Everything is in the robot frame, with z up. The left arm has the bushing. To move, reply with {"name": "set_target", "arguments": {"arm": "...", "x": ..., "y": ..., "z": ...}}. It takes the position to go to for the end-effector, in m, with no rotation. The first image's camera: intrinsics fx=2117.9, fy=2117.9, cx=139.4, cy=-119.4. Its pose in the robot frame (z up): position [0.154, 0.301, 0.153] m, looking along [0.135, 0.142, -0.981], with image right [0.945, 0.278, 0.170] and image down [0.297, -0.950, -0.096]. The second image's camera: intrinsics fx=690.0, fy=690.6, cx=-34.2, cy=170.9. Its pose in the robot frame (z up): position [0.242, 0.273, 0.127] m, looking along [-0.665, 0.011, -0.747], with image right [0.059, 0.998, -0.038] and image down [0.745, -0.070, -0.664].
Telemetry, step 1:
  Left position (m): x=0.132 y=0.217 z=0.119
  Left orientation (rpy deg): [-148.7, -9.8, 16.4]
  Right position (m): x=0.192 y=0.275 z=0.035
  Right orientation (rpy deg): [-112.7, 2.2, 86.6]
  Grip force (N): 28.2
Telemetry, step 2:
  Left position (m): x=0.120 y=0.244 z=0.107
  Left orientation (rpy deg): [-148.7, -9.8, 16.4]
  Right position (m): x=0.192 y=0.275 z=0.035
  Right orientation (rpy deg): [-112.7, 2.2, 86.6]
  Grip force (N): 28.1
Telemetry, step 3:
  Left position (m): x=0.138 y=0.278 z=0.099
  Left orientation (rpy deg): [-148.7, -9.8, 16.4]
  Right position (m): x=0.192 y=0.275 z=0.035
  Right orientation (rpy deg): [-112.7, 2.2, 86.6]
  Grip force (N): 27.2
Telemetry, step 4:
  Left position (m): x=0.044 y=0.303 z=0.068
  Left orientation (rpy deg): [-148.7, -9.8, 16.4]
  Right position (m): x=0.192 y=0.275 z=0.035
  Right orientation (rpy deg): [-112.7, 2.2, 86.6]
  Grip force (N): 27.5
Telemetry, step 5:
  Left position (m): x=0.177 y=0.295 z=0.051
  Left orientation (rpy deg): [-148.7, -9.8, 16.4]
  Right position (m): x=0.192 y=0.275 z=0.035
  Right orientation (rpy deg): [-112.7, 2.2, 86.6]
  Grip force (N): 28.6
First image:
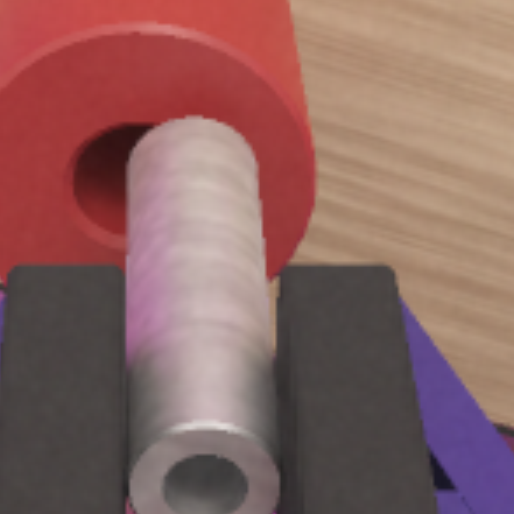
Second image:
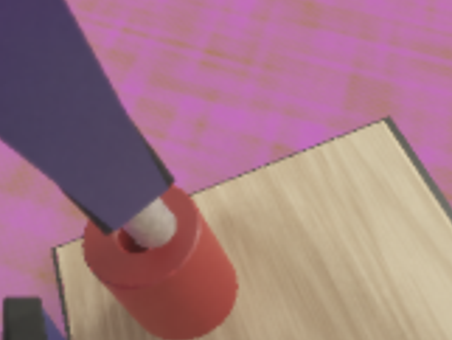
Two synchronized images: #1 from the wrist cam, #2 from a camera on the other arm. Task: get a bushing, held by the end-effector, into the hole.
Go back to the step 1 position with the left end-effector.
{"name": "set_target", "arguments": {"arm": "left", "x": 0.132, "y": 0.217, "z": 0.119}}
